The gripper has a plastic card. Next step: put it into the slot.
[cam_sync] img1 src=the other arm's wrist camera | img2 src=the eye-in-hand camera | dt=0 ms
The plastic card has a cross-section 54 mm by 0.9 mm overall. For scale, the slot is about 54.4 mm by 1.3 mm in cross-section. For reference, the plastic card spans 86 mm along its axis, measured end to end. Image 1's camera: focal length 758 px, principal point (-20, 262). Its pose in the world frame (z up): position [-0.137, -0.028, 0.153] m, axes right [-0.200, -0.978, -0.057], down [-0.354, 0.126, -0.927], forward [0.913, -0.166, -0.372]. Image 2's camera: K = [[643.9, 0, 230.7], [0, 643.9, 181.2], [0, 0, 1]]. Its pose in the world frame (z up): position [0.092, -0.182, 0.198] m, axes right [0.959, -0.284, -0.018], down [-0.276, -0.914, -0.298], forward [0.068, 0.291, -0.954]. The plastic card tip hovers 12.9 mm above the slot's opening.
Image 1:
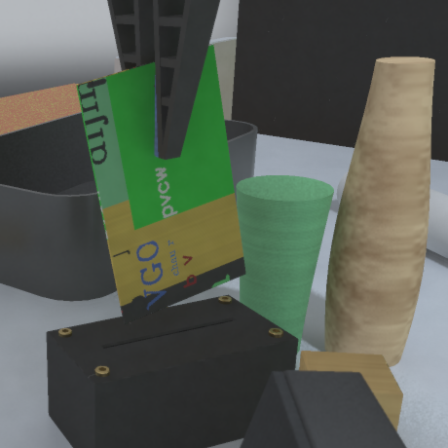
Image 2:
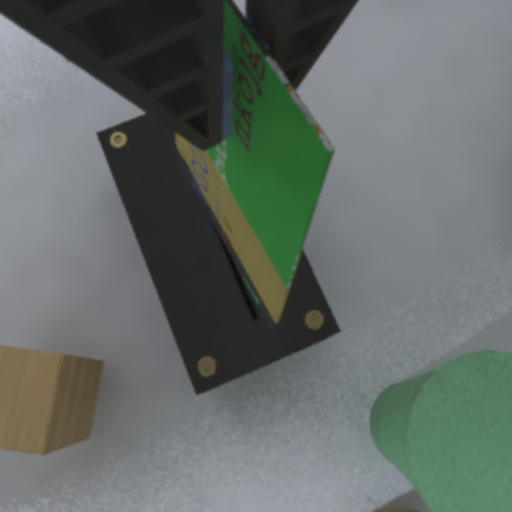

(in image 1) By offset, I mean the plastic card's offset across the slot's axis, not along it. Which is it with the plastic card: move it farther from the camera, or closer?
Move it closer to the camera, 3.0 mm.
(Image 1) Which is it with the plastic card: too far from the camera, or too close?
Too far from the camera, 3.0 mm.
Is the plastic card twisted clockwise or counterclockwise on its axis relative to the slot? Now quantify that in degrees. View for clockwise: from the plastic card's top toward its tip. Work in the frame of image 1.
5° counterclockwise
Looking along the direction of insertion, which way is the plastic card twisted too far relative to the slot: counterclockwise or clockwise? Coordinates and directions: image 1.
counterclockwise
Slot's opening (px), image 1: (170, 332)
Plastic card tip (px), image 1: (186, 298)
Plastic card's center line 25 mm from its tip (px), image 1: (175, 234)
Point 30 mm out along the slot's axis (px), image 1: (173, 257)
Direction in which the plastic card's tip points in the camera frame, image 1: [0.24, 0.92, 0.31]
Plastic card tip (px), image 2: (223, 239)
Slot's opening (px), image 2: (217, 229)
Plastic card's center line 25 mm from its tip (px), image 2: (225, 196)
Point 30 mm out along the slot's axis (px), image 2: (213, 200)
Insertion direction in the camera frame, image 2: [0.02, 0.30, 0.95]
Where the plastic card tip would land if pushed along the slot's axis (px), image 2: (225, 249)
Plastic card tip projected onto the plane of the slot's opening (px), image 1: (185, 329)
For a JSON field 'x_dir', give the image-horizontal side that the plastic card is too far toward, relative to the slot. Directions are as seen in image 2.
right
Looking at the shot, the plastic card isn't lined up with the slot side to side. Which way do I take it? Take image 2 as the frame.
Left
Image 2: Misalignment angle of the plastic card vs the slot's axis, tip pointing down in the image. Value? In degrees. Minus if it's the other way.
11
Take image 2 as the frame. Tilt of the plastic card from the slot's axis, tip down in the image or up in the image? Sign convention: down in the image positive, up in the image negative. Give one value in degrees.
11
